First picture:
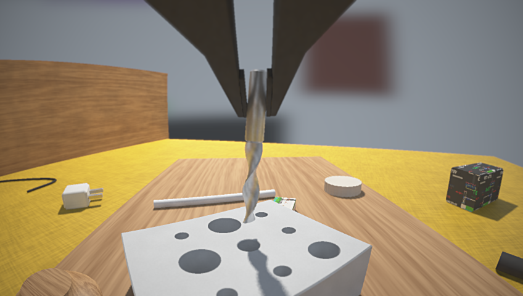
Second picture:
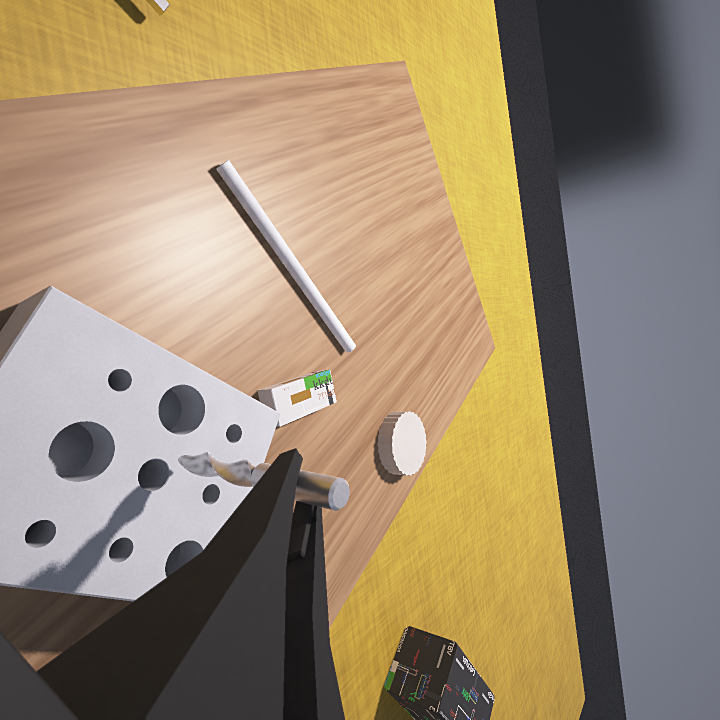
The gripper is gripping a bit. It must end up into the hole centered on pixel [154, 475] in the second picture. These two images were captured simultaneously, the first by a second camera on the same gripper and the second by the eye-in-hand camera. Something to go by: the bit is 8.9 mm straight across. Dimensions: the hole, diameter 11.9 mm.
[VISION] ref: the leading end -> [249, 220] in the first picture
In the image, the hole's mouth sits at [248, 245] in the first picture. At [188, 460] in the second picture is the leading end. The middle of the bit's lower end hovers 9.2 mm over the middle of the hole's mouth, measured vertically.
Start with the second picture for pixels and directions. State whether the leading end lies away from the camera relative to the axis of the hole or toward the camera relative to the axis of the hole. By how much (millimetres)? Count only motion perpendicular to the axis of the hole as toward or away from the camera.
7.2 mm away
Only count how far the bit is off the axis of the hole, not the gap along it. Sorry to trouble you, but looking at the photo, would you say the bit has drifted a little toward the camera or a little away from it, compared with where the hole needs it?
away
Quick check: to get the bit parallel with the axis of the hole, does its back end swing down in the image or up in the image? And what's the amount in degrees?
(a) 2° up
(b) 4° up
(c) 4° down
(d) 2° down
b
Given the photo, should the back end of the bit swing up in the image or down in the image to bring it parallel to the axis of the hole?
up
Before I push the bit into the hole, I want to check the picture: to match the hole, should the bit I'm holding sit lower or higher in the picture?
lower
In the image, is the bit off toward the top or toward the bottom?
Top
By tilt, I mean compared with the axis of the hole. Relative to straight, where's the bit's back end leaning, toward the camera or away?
It's leaning away from the camera.
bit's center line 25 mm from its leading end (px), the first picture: [251, 175]
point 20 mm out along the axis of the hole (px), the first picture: [247, 209]
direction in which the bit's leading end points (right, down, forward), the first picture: [-0.07, 0.98, 0.19]
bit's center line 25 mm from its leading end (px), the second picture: [228, 469]
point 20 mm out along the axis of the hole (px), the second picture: [181, 479]
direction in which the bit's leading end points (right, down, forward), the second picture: [-0.79, 0.01, 0.61]
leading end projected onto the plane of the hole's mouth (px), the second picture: [175, 458]
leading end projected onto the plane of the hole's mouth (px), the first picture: [249, 235]
